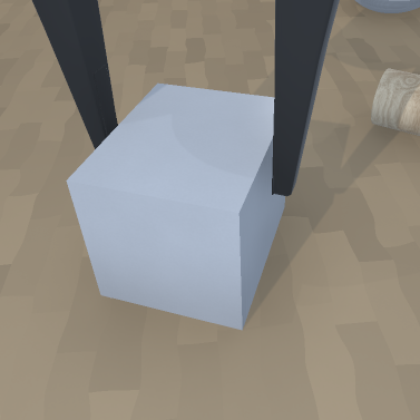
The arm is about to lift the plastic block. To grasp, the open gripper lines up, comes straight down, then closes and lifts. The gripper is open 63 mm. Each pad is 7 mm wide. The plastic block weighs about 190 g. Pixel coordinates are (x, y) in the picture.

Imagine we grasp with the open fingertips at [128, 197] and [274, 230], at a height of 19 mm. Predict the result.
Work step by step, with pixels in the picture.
Way in: clear.
The fingers overlap it by 37 mm from their tips.
Width at the pads: 56 mm
Once gripped, the pads press on it head-on.
Weight: about 190 g
Center of mass: [196, 196], 1 mm horizontally from the middle of where it's gripped
The pads can hold that.
Answer: It's held firmly, and lifts cleanly.
